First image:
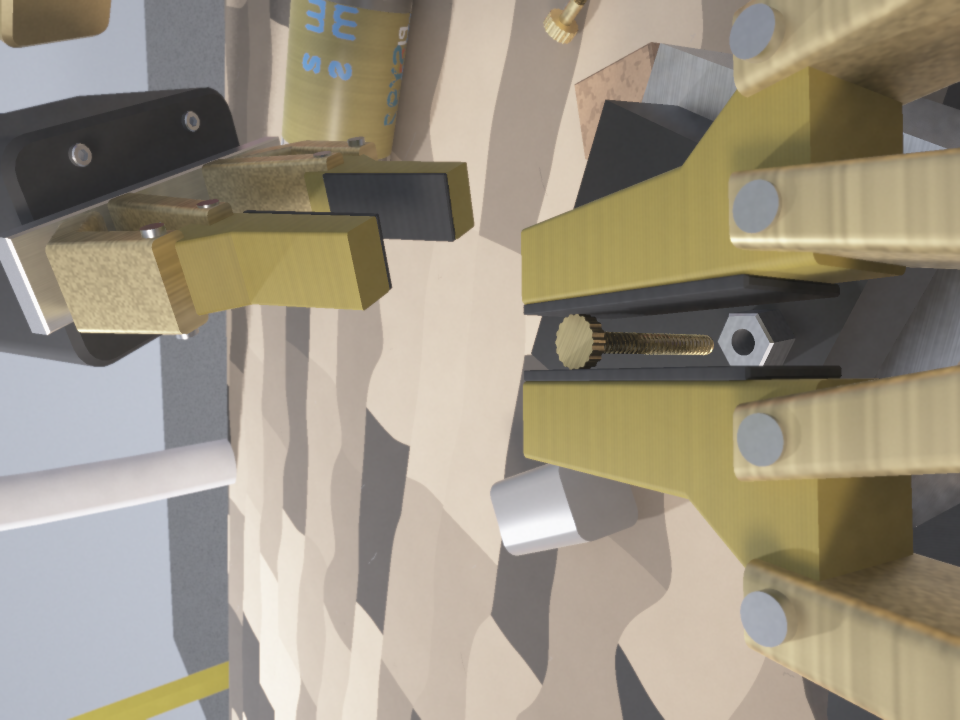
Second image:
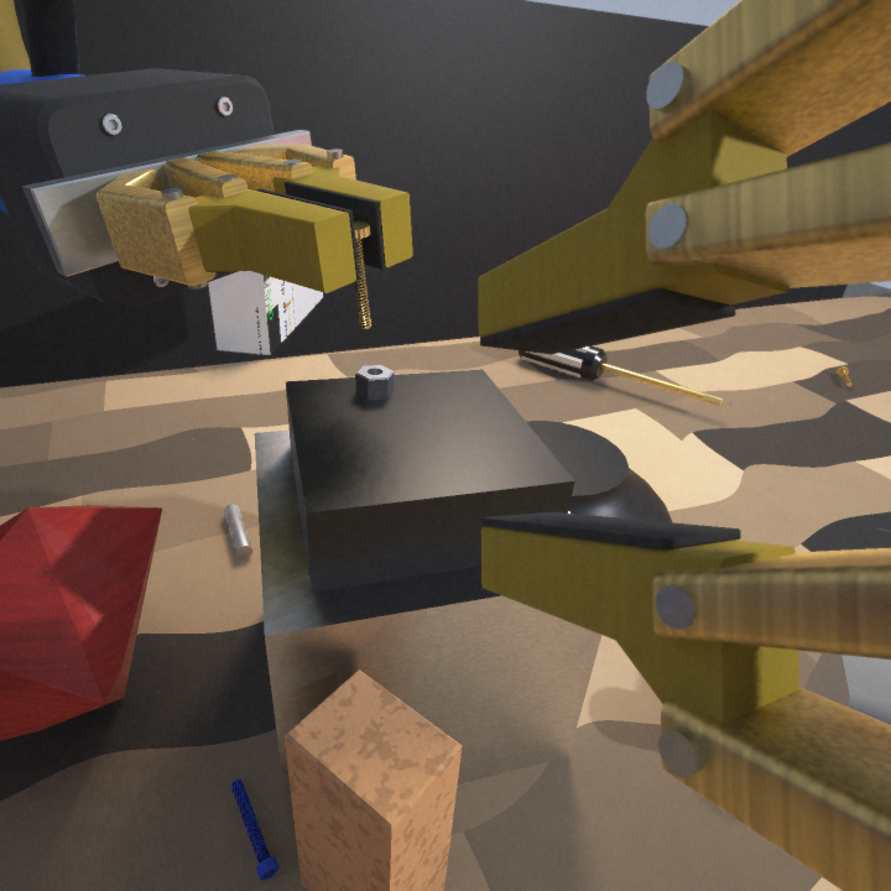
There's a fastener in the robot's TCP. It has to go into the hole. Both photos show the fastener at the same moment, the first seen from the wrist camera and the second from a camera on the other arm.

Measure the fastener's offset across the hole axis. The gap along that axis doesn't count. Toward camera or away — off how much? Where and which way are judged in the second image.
1.1 mm away from the camera.
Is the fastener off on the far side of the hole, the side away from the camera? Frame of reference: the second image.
Yes
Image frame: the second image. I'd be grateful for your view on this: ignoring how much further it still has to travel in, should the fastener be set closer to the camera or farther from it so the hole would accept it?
closer
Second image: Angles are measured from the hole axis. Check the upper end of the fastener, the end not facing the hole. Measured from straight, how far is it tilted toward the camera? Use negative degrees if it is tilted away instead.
6°
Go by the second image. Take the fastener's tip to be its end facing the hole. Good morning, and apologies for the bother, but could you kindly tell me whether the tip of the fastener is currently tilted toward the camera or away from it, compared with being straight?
Away
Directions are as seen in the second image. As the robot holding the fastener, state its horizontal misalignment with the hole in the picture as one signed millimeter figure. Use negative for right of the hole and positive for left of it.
+2.4 mm
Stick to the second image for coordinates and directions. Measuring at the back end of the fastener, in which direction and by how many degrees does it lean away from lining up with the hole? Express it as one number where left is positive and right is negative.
+6°
